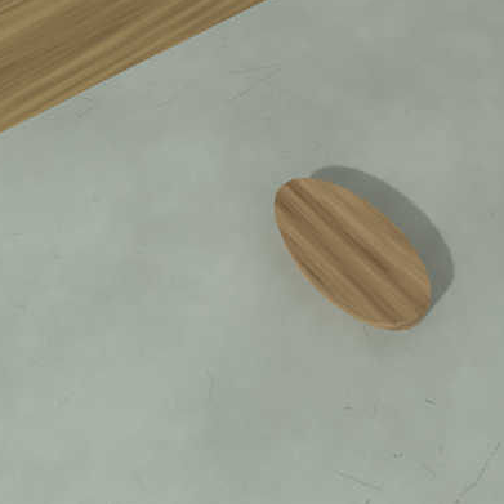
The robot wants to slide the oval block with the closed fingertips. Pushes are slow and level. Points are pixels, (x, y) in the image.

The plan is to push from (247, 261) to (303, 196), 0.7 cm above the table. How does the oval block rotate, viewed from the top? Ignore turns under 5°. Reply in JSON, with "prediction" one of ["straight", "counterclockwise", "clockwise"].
{"prediction": "clockwise"}
